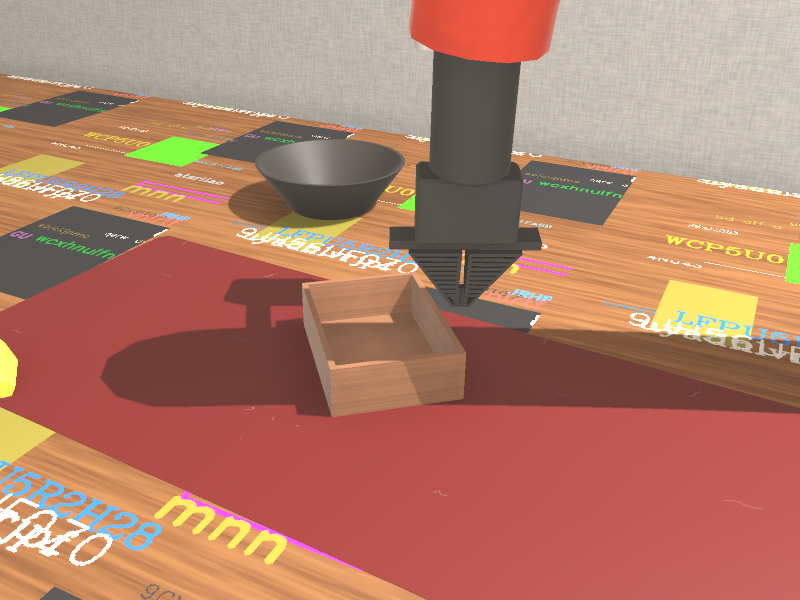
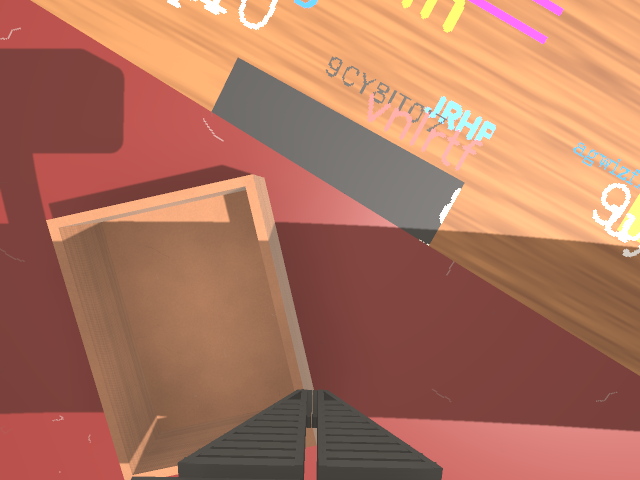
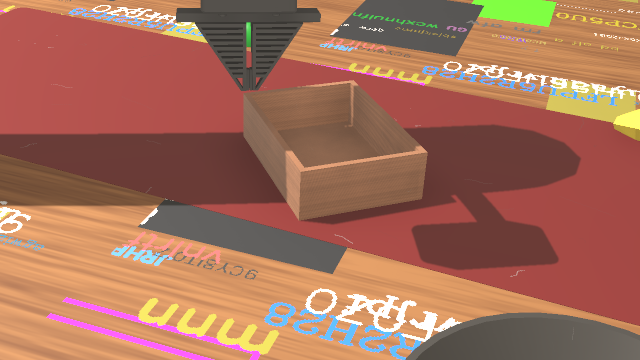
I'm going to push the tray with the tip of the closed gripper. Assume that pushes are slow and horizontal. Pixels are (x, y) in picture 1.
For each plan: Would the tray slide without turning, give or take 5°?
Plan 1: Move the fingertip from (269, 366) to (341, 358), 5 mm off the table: Yes
